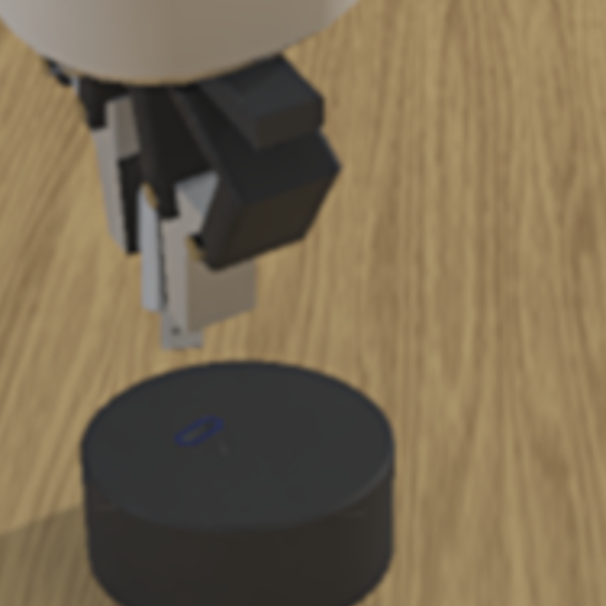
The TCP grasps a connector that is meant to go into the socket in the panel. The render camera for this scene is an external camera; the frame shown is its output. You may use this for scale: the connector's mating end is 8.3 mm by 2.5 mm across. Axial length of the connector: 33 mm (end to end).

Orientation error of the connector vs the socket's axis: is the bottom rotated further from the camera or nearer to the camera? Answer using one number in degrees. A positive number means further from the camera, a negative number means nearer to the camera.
-21
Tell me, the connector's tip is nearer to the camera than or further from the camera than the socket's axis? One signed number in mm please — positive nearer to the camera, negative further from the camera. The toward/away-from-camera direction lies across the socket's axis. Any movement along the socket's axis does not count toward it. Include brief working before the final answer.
Bottom at [182, 348], socket at [199, 431]
Gap along the axis ≈ 16.3 mm
Pushed straight in, it lands at [186, 426]
Its miss has a component of 5.2 px further from the camera
Scale that way ≈ 3.02 px/mm
Offset = 5.2 / 3.02 = 1.7 mm
Final answer: -1.7
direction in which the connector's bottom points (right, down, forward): [0.01, 0.98, 0.19]
